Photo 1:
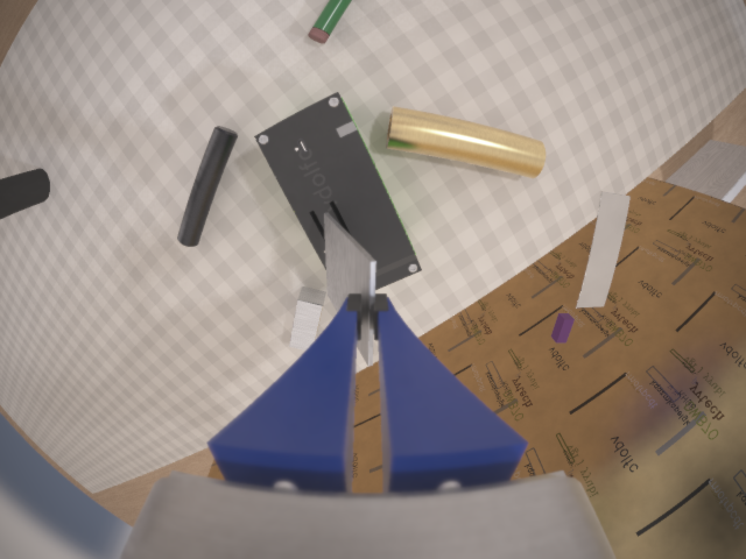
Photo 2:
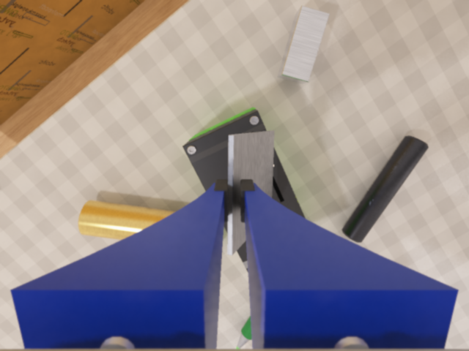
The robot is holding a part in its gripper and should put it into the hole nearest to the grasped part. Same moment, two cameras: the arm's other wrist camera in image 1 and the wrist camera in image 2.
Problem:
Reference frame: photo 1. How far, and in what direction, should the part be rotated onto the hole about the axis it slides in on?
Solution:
25 degrees counterclockwise
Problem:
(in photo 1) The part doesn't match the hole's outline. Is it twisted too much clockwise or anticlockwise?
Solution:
clockwise
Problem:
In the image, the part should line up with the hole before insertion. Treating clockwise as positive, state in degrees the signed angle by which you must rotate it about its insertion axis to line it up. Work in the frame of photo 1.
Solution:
-25°
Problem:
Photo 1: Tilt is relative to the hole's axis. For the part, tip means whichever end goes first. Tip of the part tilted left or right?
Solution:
Left
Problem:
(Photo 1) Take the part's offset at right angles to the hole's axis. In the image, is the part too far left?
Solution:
Yes
